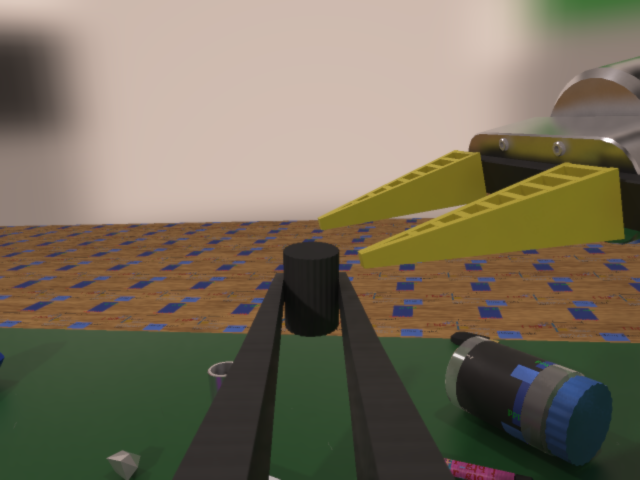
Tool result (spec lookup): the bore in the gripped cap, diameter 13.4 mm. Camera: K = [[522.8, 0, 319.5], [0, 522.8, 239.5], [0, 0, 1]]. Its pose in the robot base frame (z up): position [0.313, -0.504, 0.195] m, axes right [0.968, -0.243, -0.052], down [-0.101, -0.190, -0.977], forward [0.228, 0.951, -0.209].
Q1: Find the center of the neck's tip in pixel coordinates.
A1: (224, 368)

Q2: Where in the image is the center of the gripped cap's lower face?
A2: (311, 324)

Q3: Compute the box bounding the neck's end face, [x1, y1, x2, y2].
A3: [207, 361, 241, 376]

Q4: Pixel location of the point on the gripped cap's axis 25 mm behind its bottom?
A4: (311, 258)

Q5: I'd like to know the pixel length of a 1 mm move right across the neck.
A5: 2.6

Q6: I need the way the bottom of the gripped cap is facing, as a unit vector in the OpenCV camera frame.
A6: [0.00, 0.95, 0.31]

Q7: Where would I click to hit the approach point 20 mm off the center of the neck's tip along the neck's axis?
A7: (219, 319)

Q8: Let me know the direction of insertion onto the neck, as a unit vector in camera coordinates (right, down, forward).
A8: [0.05, 0.98, 0.21]

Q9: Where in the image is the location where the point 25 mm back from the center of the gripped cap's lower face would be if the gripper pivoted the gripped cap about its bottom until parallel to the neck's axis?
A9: (307, 256)

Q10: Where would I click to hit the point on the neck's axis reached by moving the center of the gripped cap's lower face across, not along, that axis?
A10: (219, 317)

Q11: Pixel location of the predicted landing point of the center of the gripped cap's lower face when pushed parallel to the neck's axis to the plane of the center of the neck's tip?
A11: (315, 378)

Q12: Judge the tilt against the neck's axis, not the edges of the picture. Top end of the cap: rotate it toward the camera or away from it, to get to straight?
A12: Away

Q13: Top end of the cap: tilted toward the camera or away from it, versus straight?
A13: Toward

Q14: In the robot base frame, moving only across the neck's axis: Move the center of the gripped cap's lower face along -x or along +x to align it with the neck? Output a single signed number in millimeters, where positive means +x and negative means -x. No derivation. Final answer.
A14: -31

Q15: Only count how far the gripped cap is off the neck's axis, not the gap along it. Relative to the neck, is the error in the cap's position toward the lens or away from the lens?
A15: Toward the lens

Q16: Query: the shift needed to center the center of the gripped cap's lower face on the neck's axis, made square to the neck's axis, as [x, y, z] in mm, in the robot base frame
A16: [-31.2, 19.7, 0.0]

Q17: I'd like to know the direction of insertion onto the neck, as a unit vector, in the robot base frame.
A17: [0.00, 0.00, -1.00]

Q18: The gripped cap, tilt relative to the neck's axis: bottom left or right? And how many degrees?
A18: Left, 2°

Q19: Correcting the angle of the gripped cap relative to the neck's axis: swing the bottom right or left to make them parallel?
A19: Right
